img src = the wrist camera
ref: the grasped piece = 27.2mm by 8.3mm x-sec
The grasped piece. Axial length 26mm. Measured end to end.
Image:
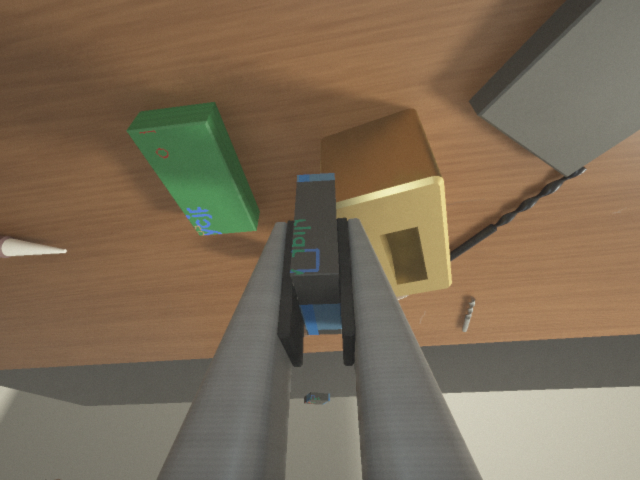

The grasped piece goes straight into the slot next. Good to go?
No. Turn the grasped piece 16.7° counterclockwise, as seen from its back end. Shift the grasped piece 22.2 mm right and 25.1 mm away from the camera. Then guide it straight in.
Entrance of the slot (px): (406, 259)
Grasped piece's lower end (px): (320, 215)
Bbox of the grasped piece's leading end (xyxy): [297, 172, 337, 247]
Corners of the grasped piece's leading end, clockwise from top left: (297, 174), (334, 172), (337, 246), (309, 247)
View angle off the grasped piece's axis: 46.9°
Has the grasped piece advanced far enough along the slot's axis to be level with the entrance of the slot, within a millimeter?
Yes
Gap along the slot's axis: 0.1 mm
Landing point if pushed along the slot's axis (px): (320, 214)
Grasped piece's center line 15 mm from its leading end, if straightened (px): (320, 263)
